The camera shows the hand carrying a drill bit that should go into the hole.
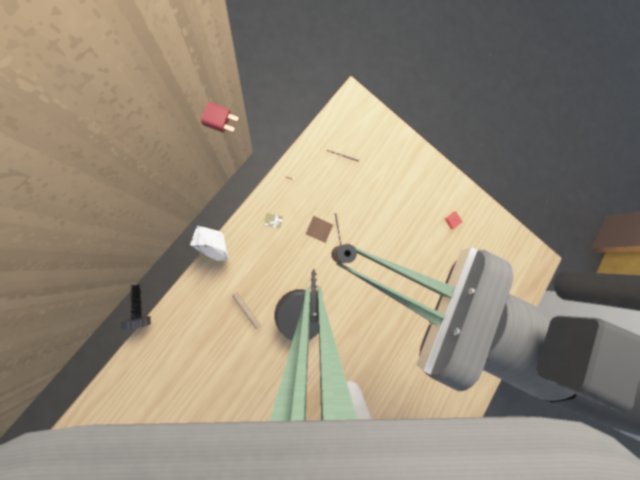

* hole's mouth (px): (347, 253)
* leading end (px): (314, 271)
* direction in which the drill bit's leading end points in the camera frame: [-0.03, -0.20, 0.98]
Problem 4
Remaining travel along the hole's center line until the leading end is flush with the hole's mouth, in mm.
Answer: Can't tell exactly at this size: about 0 to 18 mm. A closer look would settle it.
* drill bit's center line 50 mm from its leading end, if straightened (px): (328, 274)
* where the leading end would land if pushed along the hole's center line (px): (313, 271)
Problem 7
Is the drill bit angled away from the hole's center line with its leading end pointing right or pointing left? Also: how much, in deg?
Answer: right, 9°
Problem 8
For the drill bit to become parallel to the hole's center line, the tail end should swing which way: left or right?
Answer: right
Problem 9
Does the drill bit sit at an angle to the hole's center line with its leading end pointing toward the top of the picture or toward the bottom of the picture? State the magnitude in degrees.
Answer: up, 17°
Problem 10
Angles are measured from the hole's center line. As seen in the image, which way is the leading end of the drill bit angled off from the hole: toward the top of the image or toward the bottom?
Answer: top
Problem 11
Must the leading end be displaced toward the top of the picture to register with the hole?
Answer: yes
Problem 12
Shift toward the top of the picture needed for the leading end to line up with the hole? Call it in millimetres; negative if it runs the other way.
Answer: +14
